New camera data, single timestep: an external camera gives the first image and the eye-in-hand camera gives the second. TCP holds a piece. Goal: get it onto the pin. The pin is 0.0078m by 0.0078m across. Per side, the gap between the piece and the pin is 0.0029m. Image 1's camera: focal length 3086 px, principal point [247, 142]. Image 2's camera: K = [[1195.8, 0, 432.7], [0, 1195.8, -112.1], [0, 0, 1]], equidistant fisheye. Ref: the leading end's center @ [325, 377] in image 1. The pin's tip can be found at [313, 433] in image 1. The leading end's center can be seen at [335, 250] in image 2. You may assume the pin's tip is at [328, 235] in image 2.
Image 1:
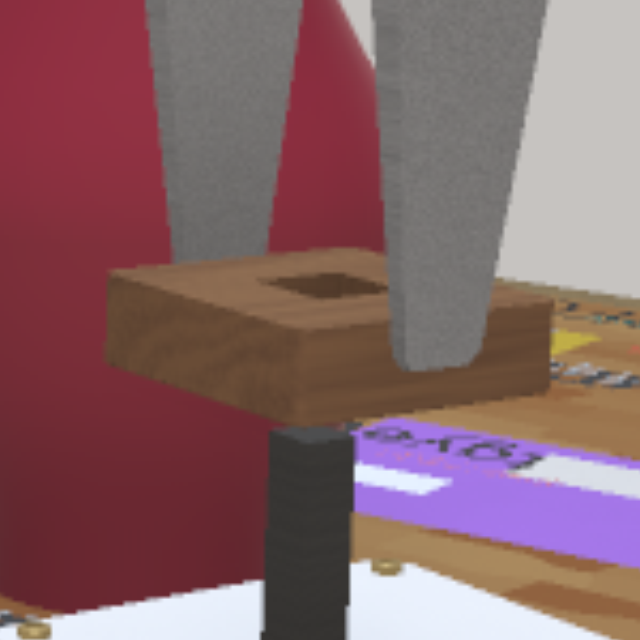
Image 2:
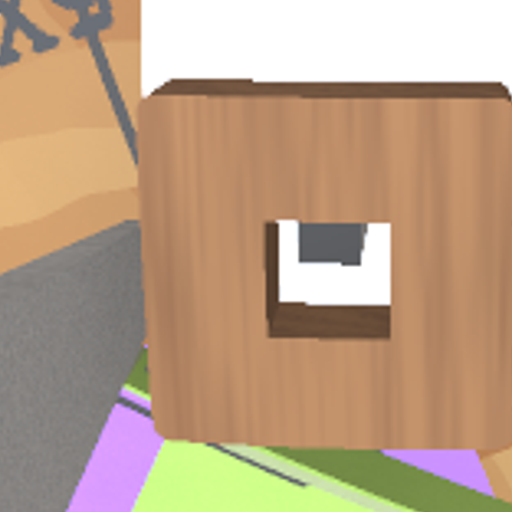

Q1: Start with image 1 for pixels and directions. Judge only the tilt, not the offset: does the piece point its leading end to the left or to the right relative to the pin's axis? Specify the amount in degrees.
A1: 0°

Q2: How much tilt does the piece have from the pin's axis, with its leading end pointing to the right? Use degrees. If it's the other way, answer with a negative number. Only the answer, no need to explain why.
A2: 0
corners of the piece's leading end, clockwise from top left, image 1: [98, 362], [347, 332], [556, 393], [298, 429]
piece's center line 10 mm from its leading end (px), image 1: [328, 299]
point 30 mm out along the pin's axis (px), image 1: [323, 199]
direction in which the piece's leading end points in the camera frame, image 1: [-0.04, 0.99, 0.14]
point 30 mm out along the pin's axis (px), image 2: [303, 319]
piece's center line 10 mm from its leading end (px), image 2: [328, 276]
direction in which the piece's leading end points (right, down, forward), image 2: [0.00, 0.00, 1.00]
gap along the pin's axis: 7.5 mm
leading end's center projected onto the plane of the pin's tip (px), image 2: [340, 232]
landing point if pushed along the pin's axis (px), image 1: [322, 435]

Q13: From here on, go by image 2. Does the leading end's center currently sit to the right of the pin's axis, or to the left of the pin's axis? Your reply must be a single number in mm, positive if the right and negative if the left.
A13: 1.3

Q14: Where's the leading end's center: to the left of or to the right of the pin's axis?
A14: right
